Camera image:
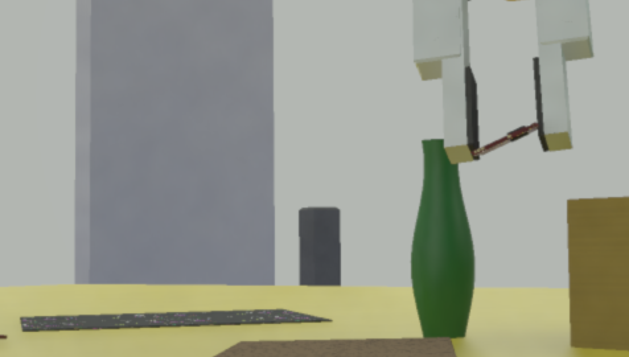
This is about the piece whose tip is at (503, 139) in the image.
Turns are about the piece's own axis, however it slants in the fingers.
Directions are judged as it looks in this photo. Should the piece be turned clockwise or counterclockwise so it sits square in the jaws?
clockwise
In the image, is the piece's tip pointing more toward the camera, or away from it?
toward
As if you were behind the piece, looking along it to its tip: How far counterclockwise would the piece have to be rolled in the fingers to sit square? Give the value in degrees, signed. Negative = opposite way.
+18
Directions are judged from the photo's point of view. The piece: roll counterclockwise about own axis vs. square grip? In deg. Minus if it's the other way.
+18
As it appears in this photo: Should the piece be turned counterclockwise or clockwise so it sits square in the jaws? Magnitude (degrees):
18 degrees clockwise
